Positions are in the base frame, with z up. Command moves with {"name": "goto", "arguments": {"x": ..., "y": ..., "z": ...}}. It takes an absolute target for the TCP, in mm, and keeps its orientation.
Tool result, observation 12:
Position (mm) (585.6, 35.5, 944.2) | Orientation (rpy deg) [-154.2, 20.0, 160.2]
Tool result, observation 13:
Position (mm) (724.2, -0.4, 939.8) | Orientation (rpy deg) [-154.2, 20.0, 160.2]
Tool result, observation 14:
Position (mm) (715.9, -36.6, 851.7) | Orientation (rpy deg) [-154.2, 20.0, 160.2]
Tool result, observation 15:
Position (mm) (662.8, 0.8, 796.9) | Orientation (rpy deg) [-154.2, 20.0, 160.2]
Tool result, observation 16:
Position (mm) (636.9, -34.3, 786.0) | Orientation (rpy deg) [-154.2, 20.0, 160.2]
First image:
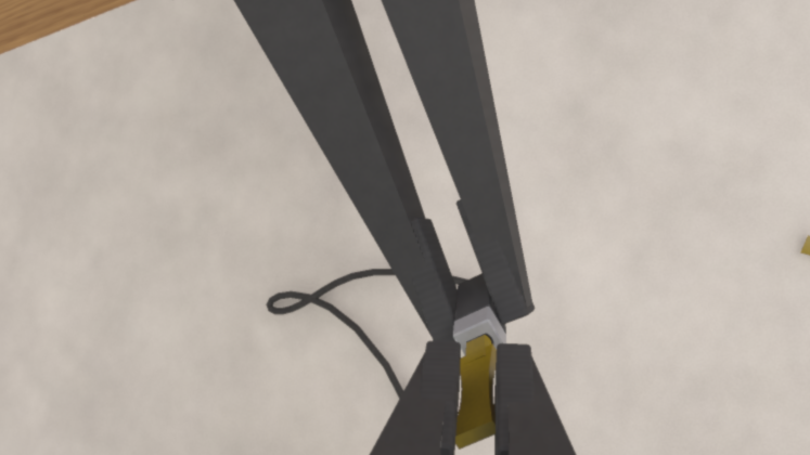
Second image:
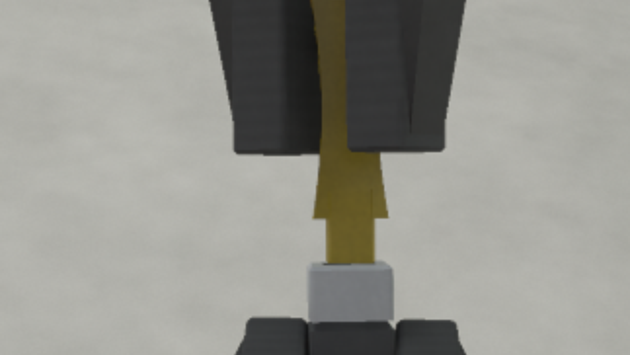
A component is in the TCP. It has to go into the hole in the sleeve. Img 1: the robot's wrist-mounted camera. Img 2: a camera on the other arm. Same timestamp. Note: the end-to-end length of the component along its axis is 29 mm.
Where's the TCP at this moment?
(636.9, -34.3, 786.0)
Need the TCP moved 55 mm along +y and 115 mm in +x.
{"name": "goto", "arguments": {"x": 751.9, "y": 20.7, "z": 786.0}}
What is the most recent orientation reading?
[-154.2, 20.0, 160.2]
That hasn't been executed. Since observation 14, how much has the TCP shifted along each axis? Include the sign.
(-79.0, 2.3, -65.7)
